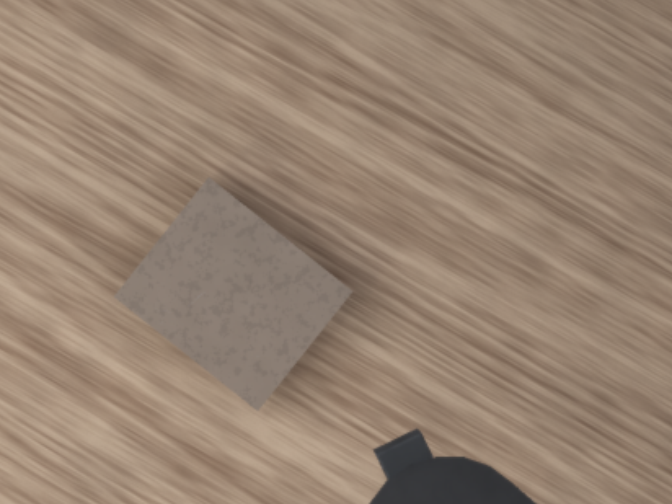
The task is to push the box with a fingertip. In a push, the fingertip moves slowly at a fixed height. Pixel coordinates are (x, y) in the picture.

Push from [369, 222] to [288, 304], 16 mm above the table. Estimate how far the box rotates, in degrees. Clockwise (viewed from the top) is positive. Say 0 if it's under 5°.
23
